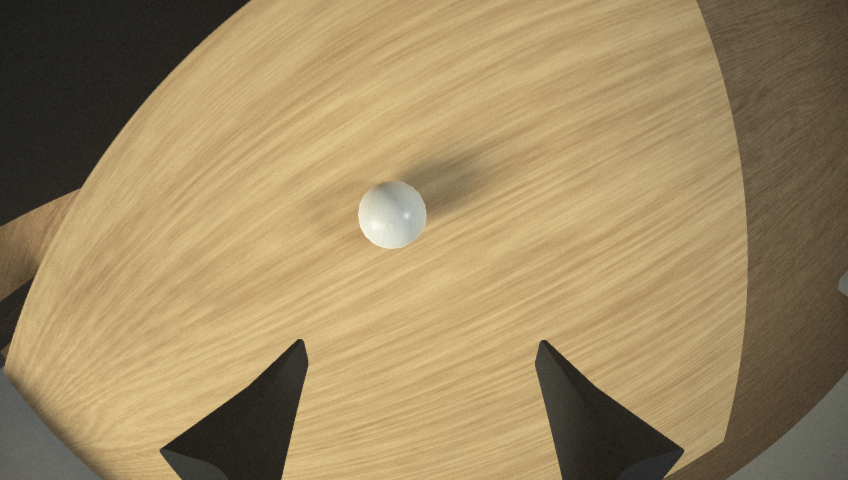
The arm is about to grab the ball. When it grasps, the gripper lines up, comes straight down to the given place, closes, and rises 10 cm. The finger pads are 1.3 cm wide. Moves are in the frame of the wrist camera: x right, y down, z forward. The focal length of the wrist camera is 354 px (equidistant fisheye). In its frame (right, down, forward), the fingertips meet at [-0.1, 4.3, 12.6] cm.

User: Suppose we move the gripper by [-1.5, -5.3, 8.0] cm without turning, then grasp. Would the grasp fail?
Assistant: No.

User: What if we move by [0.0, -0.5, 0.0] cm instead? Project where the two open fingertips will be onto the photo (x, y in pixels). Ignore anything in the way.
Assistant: [305, 339] and [538, 340]

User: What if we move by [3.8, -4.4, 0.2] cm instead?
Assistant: [404, 236] and [623, 238]

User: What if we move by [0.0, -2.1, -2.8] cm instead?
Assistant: [273, 311] and [569, 313]

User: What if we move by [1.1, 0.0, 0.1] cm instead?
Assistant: [335, 351] and [562, 348]

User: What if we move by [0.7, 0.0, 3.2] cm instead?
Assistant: [343, 331] and [531, 330]

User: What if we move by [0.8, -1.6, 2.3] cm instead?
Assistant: [337, 300] and [538, 300]

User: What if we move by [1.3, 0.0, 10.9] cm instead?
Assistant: [376, 302] and [505, 302]

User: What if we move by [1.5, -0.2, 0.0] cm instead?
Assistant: [344, 348] and [573, 344]
